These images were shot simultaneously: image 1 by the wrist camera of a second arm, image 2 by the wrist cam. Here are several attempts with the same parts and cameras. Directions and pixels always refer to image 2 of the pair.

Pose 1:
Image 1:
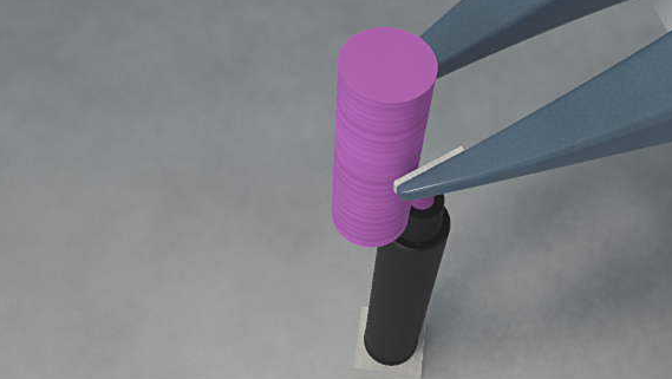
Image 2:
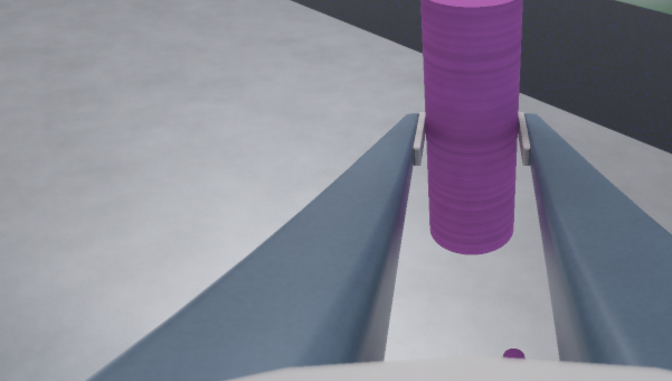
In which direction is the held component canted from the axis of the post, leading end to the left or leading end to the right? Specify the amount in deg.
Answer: 0 degrees
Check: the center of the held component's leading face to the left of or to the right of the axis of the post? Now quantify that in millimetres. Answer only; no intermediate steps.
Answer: Left, 10 mm
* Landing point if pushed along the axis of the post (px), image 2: [471, 277]
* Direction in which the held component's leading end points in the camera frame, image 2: [0.00, 0.87, 0.49]

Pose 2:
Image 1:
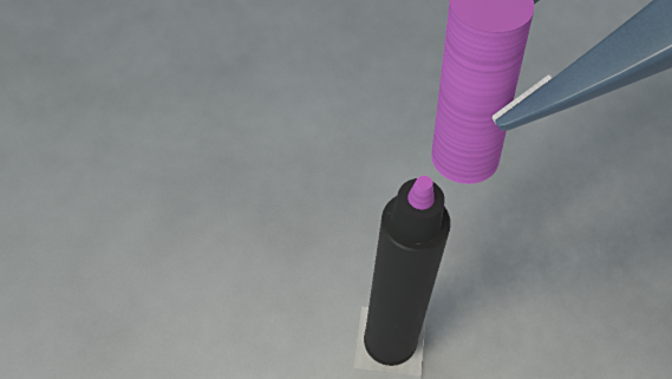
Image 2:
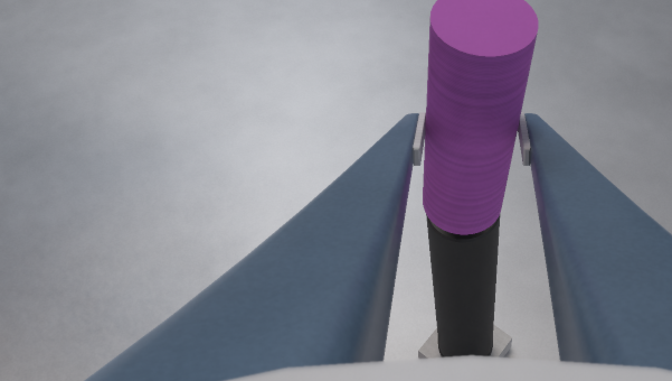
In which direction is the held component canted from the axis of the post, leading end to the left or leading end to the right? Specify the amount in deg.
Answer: Left, 5 degrees
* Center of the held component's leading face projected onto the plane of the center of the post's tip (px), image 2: [462, 207]
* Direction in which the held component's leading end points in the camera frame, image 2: [-0.08, 0.66, 0.75]

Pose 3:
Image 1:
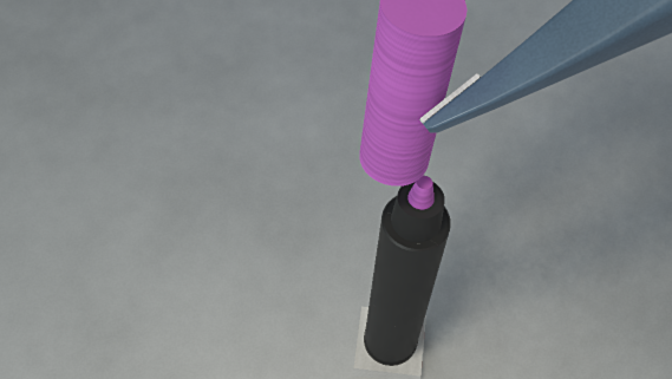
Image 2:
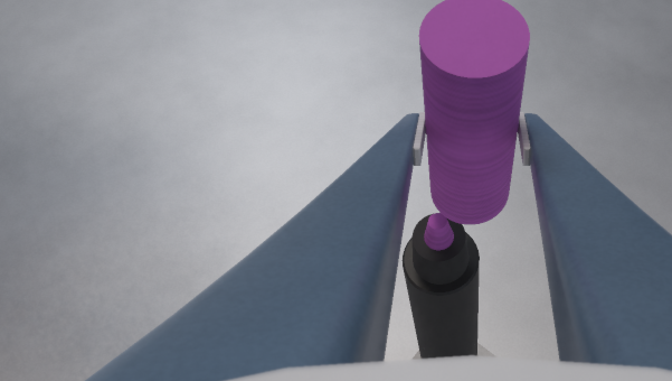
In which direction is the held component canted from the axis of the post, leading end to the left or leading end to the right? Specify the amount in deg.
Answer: Left, 1 degree
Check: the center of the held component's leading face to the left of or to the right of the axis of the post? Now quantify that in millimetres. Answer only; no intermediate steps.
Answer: Right, 8 mm
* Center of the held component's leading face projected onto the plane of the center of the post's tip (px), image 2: [469, 200]
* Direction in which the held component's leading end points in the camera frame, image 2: [-0.02, 0.56, 0.83]
